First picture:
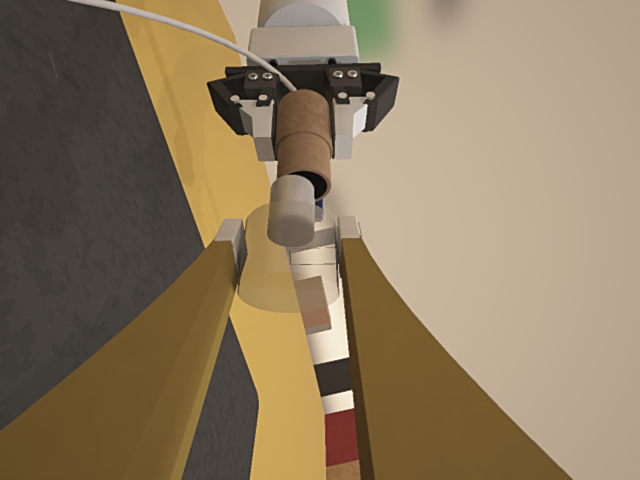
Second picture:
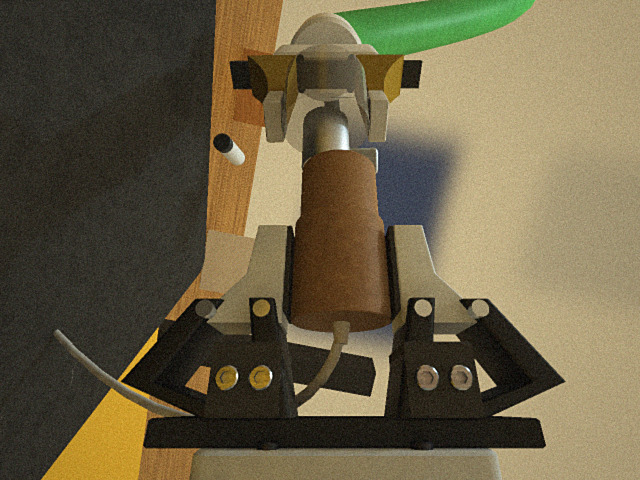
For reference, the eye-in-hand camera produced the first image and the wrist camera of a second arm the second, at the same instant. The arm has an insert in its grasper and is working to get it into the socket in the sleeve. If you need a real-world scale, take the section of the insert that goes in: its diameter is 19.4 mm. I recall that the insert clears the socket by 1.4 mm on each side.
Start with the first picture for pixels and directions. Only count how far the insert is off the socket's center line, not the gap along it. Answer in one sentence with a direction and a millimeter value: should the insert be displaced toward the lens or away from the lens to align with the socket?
It should be displaced 7.8 mm away from the lens.

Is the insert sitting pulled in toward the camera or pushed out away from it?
Pulled in toward the camera, 7.8 mm.

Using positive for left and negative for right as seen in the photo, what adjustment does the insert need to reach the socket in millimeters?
-5.3 mm

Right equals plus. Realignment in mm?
5.3 mm
